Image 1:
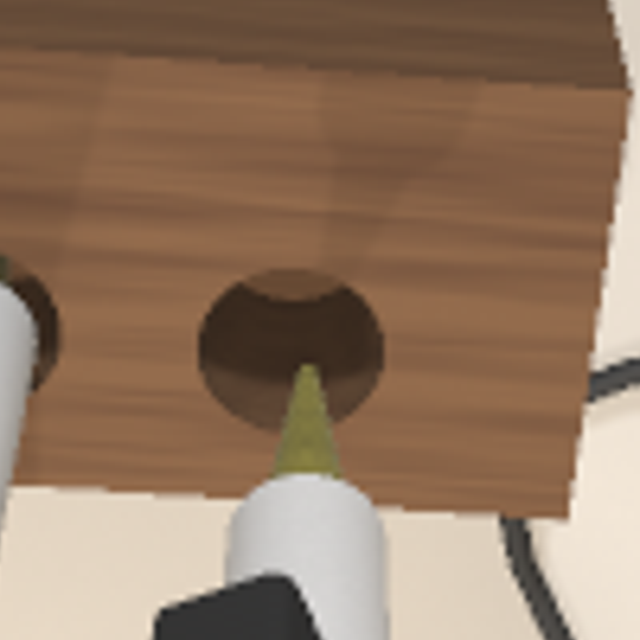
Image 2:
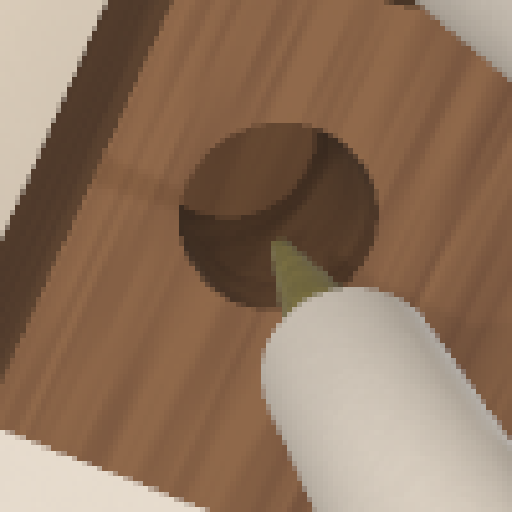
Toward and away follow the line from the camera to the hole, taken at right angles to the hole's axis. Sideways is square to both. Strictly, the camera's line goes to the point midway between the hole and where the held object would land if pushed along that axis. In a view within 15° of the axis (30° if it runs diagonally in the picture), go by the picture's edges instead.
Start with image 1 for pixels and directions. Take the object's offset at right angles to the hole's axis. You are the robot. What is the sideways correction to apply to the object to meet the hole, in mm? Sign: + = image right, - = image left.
-1.3 mm
